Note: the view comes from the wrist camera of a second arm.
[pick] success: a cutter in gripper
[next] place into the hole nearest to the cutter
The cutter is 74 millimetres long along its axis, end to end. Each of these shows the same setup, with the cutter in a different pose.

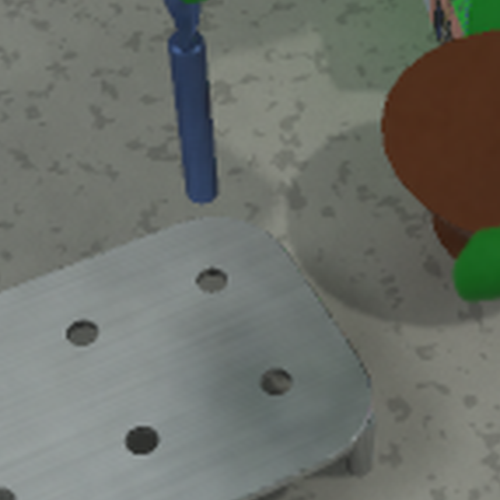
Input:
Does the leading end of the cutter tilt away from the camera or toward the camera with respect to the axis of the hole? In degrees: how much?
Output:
0.0°
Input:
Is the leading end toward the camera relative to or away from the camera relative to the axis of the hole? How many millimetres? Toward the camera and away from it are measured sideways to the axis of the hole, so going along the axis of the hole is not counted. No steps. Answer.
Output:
0.0 mm
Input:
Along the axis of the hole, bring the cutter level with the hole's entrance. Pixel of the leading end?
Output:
(212, 280)
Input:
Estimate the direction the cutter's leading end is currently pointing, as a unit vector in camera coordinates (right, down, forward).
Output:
[-0.03, 0.50, 0.86]
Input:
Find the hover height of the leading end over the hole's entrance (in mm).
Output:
23.5 mm

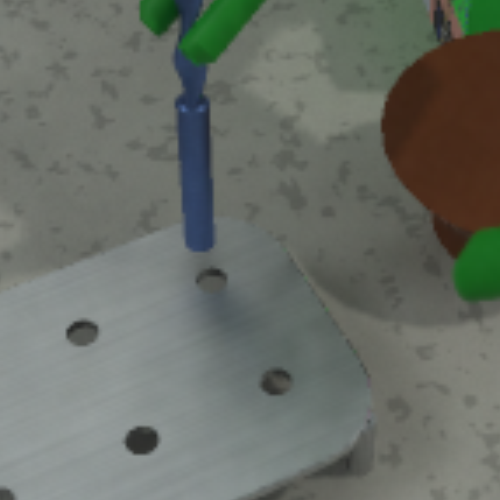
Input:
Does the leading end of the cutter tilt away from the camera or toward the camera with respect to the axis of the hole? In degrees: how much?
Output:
Toward, 4.6°
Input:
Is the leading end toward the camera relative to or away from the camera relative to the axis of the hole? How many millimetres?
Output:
Away, 5.7 mm
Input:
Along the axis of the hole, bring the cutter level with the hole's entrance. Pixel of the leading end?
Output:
(201, 258)
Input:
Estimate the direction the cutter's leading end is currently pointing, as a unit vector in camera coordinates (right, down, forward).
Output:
[-0.06, 0.57, 0.82]
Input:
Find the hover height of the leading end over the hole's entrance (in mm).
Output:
4.2 mm

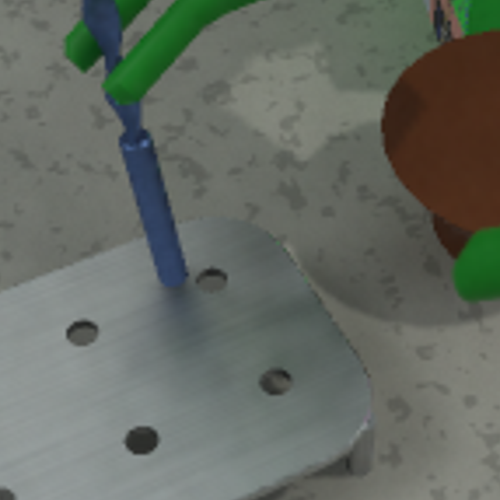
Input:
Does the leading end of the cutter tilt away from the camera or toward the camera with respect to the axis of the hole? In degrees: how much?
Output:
Toward, 7.0°
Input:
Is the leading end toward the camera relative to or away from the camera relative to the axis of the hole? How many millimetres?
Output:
Away, 1.2 mm
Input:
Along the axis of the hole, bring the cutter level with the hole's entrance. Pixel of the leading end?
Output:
(174, 279)
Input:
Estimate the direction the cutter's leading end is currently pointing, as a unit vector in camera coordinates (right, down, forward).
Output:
[0.09, 0.59, 0.80]
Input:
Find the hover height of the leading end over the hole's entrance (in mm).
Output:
0.5 mm

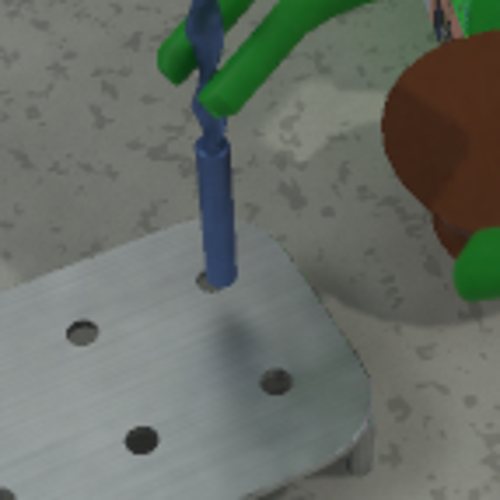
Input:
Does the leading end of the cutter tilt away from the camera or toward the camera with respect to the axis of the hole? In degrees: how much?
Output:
Away, 0.2°
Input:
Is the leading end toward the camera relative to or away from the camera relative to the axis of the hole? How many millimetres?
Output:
Toward, 6.4 mm
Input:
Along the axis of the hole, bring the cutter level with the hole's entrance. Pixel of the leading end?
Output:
(224, 306)
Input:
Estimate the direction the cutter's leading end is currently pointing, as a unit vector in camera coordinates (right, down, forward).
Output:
[-0.04, 0.50, 0.86]
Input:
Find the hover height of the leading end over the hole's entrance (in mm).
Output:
8.4 mm
